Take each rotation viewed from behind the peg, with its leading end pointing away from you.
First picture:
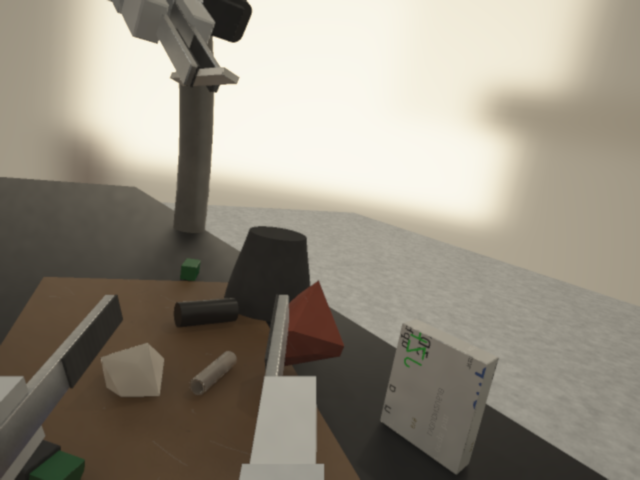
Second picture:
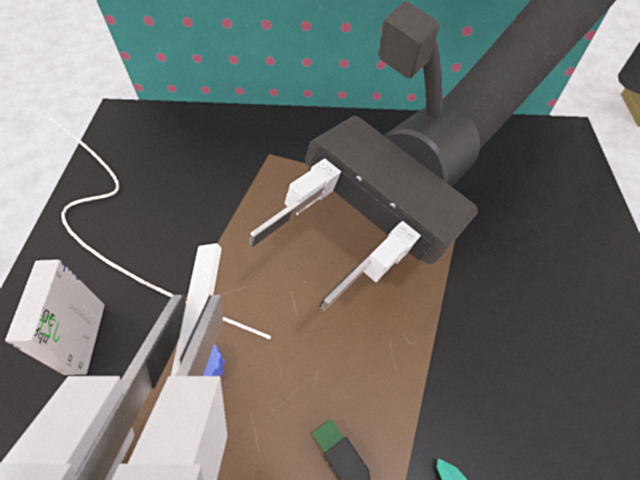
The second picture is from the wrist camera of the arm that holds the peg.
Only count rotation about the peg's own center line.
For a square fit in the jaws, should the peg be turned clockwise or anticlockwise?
clockwise
